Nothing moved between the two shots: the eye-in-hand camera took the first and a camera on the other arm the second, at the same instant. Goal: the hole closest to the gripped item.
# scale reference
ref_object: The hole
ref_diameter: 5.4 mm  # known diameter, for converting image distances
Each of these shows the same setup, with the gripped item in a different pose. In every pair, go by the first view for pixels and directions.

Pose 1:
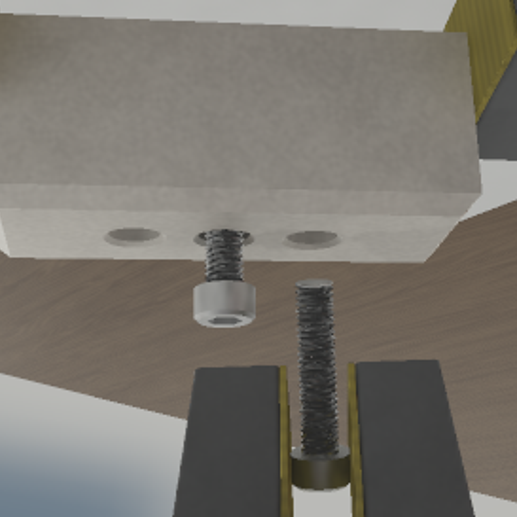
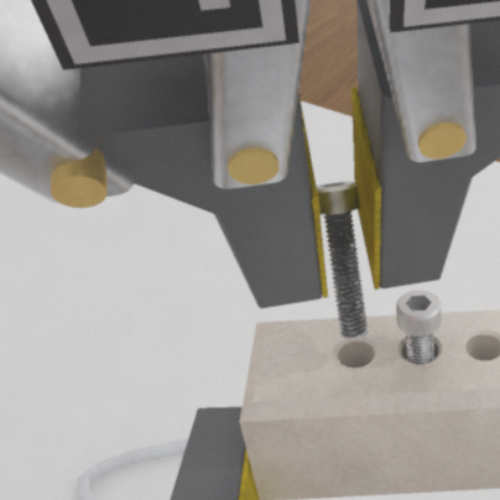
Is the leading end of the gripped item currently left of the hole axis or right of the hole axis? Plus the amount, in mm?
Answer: 0 mm
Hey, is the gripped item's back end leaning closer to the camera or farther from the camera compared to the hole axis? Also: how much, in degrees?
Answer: farther, 24°
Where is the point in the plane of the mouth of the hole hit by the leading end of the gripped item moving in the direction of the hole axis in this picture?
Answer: (312,235)

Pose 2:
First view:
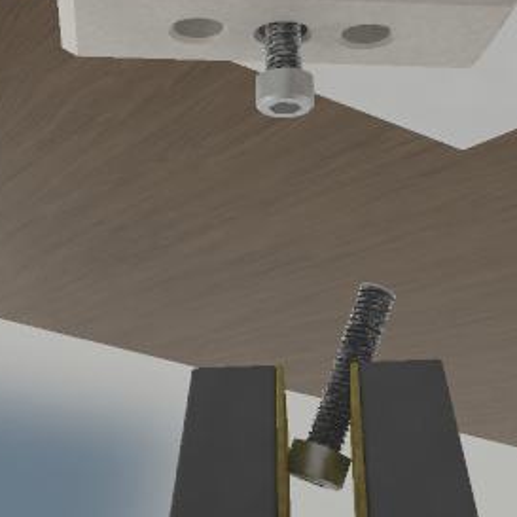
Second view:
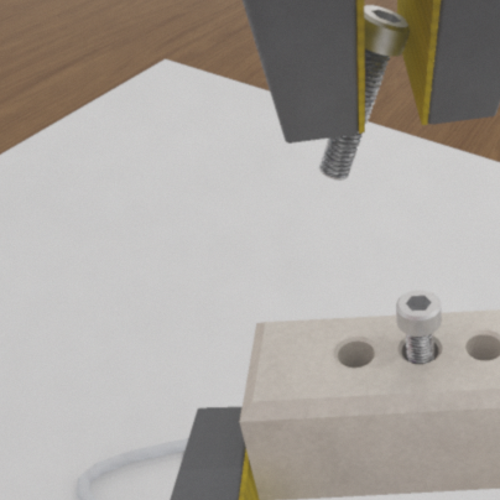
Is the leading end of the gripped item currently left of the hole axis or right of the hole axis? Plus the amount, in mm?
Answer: 0 mm
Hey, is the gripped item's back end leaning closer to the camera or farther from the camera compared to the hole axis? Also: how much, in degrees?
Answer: closer, 2°
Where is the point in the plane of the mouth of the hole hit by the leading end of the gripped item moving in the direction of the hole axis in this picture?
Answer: (365,55)

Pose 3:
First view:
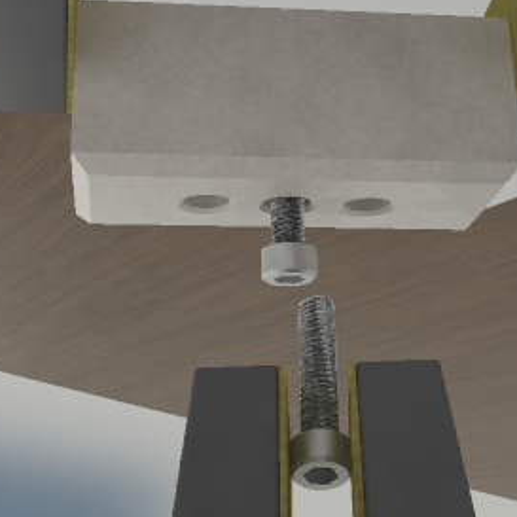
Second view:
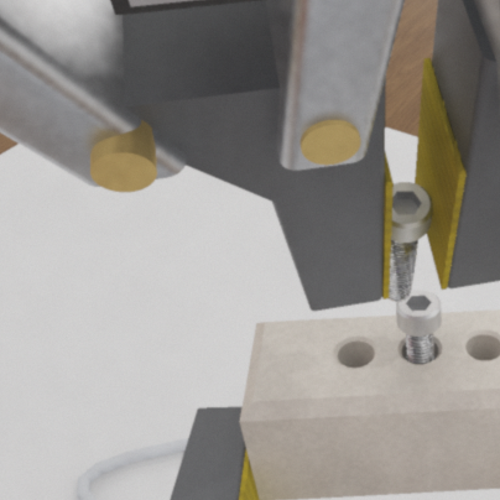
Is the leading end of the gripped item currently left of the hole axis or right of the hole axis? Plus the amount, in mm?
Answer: left, 6 mm
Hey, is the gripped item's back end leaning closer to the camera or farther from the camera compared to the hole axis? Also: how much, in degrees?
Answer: closer, 23°
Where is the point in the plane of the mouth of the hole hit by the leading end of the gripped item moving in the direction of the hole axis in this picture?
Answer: (312,205)

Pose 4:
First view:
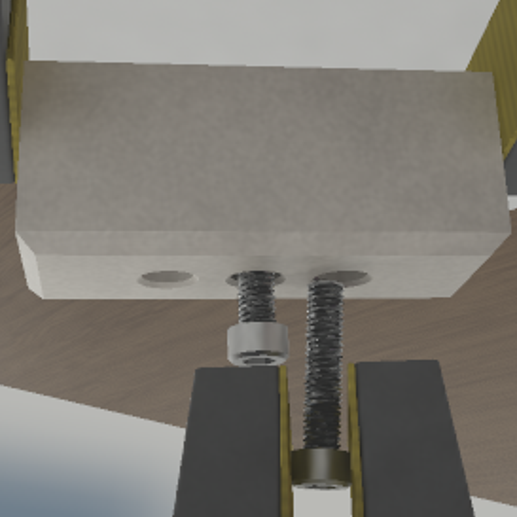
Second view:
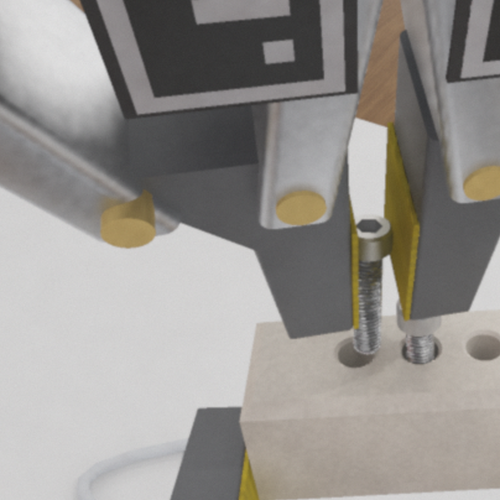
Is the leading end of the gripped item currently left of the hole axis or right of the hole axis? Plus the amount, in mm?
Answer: left, 2 mm
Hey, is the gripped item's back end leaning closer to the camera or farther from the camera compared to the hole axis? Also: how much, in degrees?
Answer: 0°
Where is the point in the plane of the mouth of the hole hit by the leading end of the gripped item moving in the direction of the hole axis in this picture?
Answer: (325,281)
